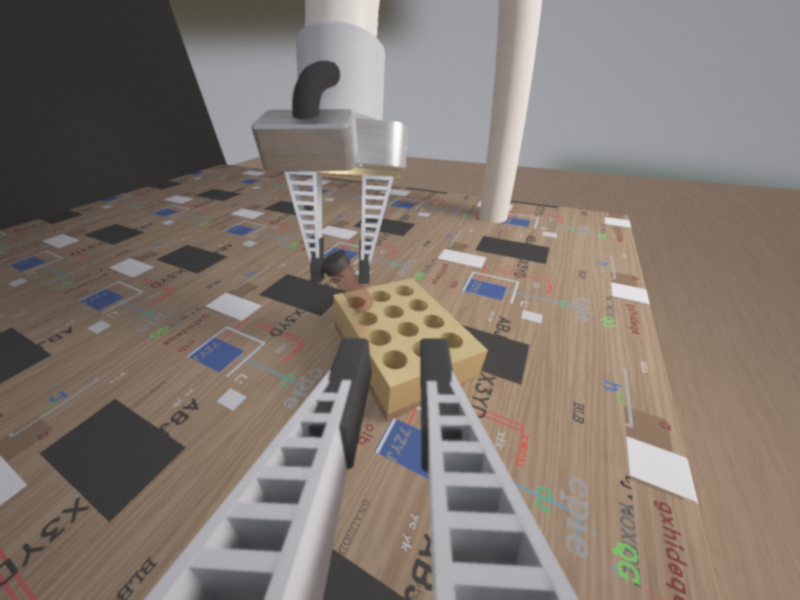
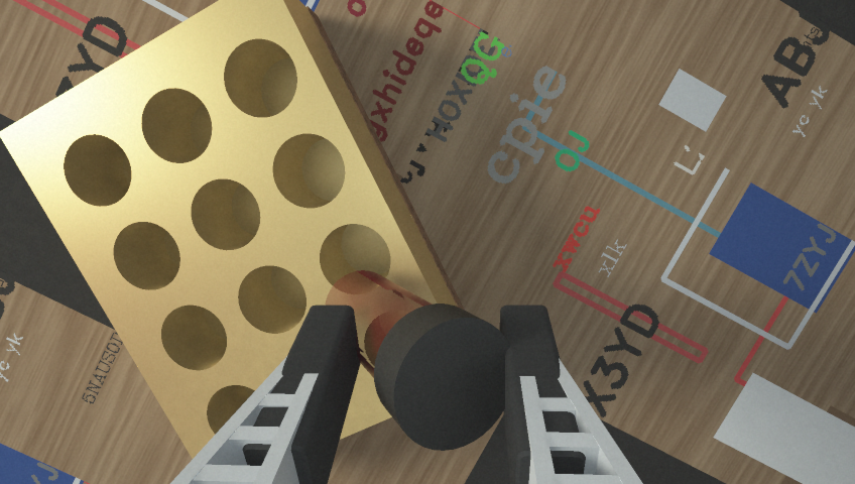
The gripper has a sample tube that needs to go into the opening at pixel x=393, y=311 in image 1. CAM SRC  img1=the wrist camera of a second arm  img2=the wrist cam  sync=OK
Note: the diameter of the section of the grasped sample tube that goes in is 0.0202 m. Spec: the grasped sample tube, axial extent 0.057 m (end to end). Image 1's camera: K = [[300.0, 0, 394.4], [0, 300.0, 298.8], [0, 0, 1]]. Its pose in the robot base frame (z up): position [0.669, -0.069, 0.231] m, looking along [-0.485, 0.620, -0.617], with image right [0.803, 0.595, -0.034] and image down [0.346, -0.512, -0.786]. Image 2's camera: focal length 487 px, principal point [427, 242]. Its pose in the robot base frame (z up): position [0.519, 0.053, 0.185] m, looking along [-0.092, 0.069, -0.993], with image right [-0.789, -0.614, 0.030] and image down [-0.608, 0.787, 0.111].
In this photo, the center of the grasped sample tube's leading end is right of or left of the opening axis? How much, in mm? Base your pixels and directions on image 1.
27.5 mm left

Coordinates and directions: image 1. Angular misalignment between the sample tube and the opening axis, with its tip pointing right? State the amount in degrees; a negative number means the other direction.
30

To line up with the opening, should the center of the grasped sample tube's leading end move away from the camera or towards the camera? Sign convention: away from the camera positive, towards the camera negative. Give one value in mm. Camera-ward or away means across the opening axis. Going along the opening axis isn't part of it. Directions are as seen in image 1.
1.1

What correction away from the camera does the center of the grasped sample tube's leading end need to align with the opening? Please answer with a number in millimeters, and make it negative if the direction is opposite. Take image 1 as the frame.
1.1

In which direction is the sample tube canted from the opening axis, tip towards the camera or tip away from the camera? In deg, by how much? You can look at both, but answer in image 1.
2° away

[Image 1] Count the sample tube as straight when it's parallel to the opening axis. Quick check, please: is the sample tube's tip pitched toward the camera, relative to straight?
No
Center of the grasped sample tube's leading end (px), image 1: [364, 306]
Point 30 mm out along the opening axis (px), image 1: [395, 285]
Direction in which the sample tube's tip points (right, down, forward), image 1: [0.43, 0.72, 0.54]
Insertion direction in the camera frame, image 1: [-0.07, 0.82, 0.57]
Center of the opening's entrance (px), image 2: [272, 300]
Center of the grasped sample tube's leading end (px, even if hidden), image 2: [359, 305]
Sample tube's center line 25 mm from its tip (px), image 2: [392, 331]
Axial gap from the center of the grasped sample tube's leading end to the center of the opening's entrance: 5.6 mm
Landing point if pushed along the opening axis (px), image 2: [363, 299]
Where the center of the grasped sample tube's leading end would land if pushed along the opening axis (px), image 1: [364, 310]

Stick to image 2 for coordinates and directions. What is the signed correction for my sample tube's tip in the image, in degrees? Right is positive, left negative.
30°

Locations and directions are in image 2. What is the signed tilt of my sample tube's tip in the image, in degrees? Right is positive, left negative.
-30°
